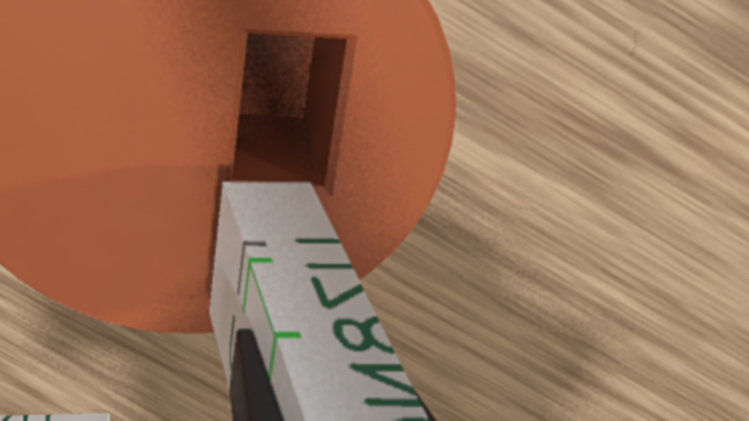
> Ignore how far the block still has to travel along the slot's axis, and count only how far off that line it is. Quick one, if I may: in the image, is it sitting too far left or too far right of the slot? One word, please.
left
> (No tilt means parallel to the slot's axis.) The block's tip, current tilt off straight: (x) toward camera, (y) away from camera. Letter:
x
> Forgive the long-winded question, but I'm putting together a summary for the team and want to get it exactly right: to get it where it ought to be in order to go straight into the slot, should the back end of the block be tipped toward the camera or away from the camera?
Toward
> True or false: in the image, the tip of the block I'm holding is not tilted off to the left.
False
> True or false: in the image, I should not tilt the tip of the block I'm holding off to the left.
True
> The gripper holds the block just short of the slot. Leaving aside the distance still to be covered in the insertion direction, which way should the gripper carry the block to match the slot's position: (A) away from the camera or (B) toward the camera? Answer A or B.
B
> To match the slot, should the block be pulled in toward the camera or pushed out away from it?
Pulled in
